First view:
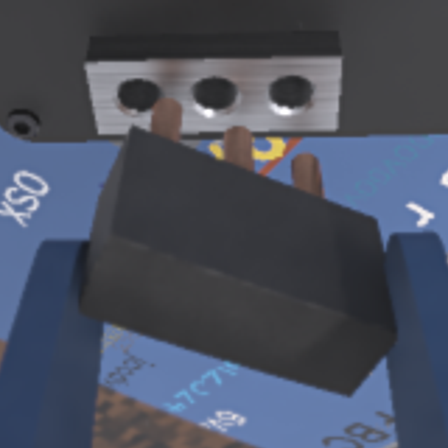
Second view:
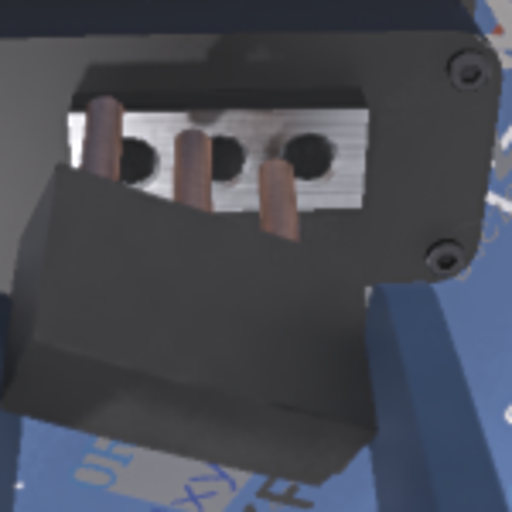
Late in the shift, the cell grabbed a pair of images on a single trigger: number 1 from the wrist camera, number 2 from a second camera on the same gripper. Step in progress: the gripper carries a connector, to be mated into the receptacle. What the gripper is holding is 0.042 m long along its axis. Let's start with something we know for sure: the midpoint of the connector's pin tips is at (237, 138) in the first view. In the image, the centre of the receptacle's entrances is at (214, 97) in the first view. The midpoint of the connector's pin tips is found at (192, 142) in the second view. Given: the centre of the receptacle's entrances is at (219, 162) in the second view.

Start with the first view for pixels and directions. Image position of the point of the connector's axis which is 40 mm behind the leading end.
(241, 315)
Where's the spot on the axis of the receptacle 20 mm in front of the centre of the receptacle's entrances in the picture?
(212, 192)
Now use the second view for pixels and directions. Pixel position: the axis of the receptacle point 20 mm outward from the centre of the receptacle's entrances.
(223, 246)
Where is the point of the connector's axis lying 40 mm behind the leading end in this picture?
(192, 408)
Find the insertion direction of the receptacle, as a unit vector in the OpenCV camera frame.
[-0.02, -0.48, 0.88]
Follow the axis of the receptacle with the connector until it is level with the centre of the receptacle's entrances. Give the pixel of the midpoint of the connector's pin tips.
(192, 128)
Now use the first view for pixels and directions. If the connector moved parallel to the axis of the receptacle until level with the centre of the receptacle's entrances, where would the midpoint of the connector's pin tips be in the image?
(237, 120)
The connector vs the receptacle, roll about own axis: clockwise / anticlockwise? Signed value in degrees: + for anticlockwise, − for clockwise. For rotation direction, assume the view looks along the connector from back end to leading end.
-26
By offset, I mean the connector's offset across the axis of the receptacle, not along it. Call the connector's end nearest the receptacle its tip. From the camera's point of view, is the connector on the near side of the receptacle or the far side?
The far side.
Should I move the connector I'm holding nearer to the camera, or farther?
I should move it nearer.
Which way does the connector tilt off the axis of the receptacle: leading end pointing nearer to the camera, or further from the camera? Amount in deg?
Further, 13 deg
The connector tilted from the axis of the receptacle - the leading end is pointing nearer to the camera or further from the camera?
Further
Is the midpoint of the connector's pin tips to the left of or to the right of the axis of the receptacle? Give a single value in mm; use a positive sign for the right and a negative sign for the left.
3.7
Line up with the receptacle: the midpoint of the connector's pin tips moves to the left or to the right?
Left
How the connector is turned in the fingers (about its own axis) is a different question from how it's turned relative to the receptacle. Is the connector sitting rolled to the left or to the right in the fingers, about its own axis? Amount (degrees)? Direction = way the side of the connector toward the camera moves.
Right, 26 deg
